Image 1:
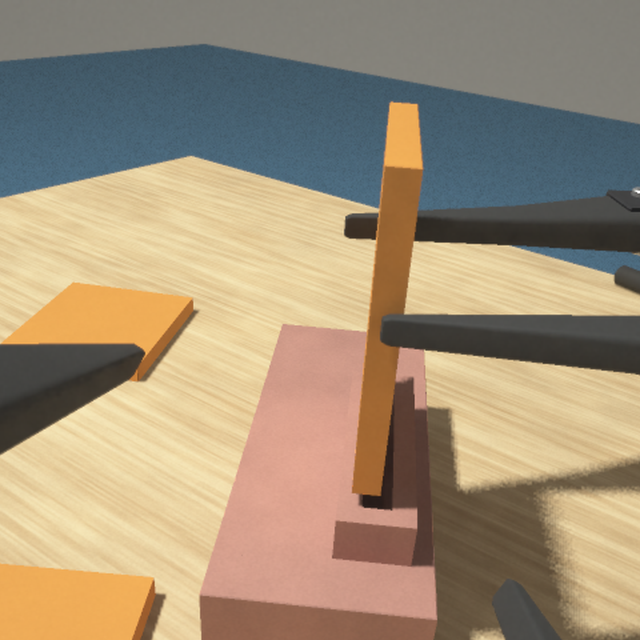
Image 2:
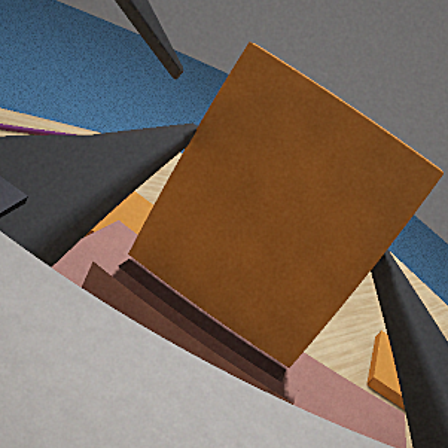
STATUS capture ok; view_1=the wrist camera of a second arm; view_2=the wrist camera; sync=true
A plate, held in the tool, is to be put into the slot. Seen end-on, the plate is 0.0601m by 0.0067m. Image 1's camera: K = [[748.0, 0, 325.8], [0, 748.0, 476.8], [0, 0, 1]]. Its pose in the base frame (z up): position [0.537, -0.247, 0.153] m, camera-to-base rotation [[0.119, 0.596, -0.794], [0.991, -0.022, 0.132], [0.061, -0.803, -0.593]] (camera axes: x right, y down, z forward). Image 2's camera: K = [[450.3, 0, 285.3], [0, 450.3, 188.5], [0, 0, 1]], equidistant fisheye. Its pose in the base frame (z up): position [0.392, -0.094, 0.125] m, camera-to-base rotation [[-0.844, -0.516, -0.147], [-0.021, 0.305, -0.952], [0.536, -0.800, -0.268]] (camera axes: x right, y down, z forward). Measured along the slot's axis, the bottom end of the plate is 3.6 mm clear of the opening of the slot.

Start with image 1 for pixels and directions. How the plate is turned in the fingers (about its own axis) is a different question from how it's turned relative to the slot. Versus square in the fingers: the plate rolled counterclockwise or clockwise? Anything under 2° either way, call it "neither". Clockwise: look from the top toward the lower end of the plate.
clockwise
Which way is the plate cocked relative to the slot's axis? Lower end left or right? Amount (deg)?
0°
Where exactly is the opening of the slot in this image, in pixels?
[380, 438]
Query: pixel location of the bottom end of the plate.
[370, 426]
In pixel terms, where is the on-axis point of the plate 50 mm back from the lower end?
[391, 238]
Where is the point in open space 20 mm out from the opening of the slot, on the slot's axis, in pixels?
[388, 372]
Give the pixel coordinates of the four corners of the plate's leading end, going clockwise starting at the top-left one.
[362, 371], [385, 373], [380, 496], [351, 493]
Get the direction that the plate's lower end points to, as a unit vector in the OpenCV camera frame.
[-0.06, 0.80, 0.59]
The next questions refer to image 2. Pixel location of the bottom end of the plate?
[210, 308]
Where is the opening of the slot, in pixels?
[201, 320]
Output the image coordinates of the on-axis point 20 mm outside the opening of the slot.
[233, 273]
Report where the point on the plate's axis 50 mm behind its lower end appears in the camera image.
[299, 175]
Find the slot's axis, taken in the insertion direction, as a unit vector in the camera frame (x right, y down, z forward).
[-0.54, 0.80, 0.27]
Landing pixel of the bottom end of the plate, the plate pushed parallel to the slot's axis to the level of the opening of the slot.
[204, 316]
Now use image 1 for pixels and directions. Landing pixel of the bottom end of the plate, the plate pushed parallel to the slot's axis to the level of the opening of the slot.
[369, 437]
